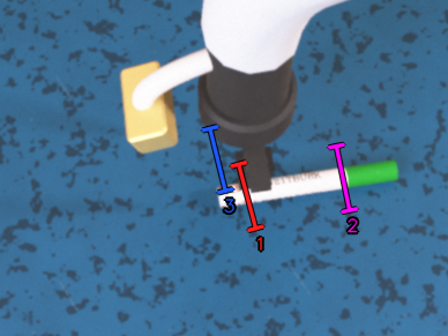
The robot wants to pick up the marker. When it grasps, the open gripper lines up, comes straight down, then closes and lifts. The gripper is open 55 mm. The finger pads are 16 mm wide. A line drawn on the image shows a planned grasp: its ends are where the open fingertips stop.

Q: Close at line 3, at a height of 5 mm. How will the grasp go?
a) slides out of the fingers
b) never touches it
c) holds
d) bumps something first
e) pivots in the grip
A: d
